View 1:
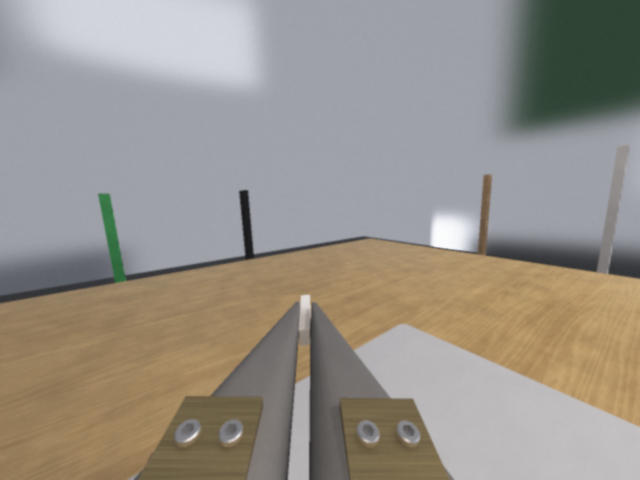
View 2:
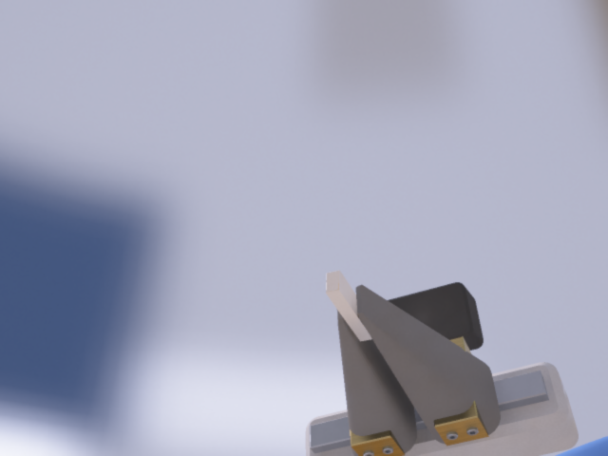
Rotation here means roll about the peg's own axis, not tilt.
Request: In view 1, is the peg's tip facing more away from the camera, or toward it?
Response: Away
